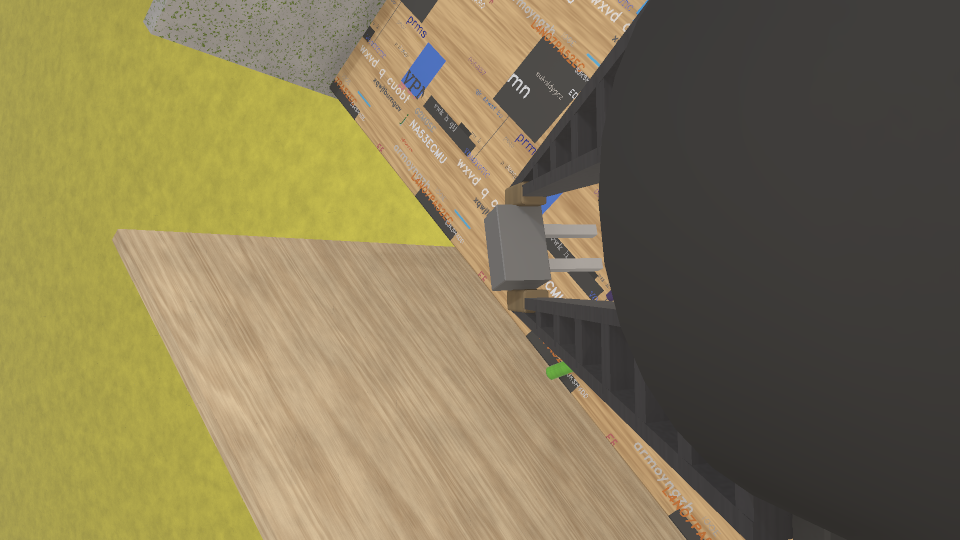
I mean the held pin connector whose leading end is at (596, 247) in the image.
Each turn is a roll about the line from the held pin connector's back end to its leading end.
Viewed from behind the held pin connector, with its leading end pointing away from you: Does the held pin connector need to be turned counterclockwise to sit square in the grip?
No
